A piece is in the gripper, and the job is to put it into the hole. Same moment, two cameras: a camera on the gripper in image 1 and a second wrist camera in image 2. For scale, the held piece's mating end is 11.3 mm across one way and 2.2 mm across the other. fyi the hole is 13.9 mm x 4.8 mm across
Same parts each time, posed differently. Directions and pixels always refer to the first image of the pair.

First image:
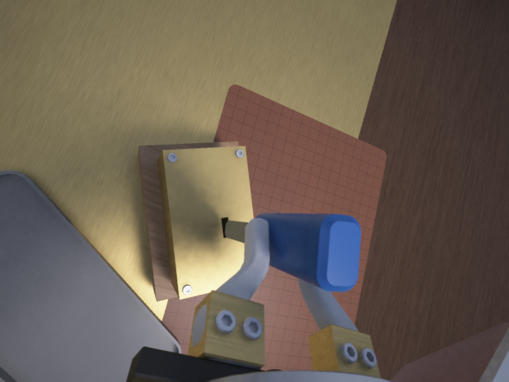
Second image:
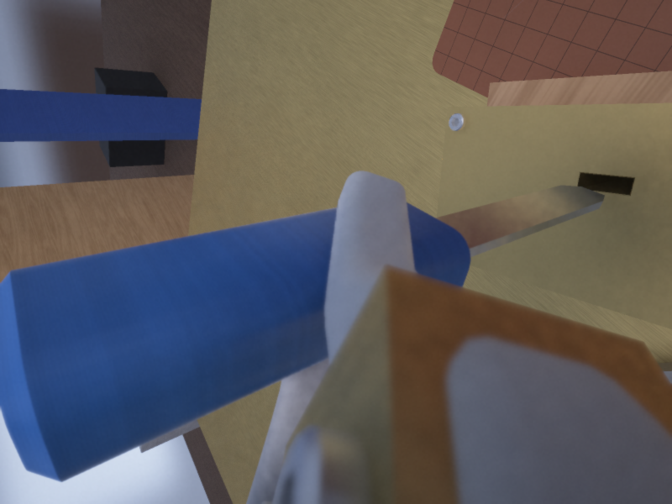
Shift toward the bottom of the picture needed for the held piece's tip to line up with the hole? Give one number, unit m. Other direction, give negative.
-0.0005
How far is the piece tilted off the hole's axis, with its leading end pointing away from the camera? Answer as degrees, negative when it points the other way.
3
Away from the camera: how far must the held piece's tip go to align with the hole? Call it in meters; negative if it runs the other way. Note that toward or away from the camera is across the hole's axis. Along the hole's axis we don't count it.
0.0020
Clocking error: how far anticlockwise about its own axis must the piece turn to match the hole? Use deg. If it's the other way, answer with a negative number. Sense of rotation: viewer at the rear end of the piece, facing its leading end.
14
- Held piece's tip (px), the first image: (226, 228)

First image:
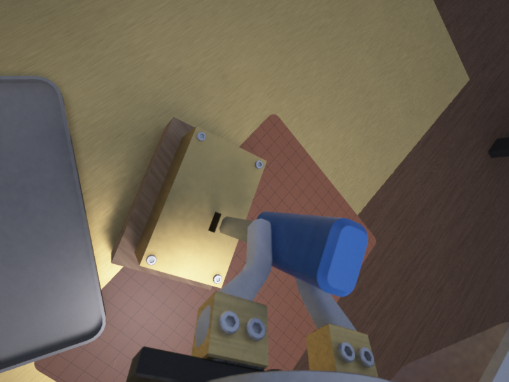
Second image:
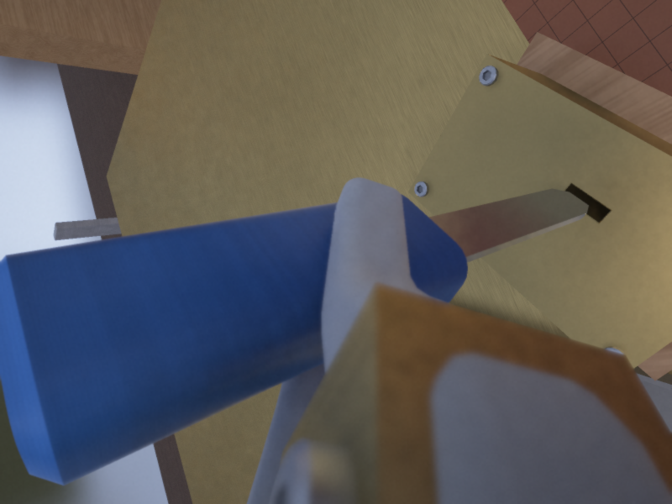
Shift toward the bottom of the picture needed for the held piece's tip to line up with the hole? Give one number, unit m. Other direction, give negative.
-0.0001
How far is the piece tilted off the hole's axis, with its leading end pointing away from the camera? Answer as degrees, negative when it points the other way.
4
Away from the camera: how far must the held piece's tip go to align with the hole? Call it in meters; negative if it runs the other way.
-0.0017
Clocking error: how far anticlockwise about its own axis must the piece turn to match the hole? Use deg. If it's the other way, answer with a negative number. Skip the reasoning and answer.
0
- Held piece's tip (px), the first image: (221, 224)

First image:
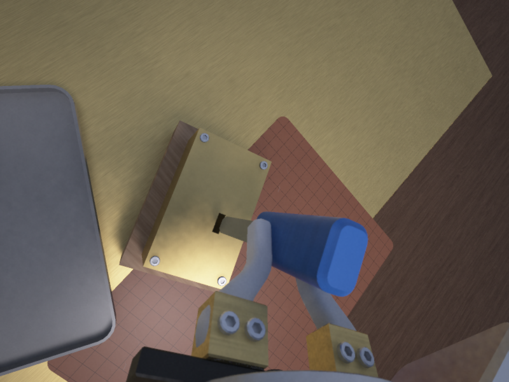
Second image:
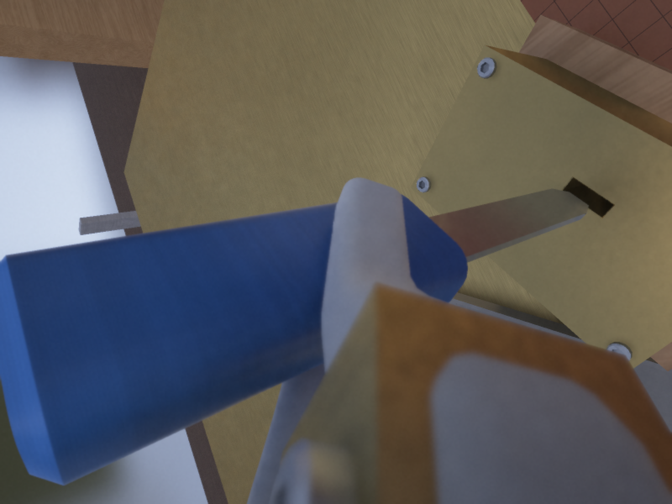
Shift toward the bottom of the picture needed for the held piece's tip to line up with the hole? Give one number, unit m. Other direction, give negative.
0.0000
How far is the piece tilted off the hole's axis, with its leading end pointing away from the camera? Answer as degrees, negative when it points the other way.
0
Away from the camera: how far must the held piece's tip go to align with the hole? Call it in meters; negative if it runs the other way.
0.0000
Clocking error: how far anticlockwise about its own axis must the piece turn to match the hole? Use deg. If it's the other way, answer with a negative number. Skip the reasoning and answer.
0
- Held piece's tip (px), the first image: (221, 224)
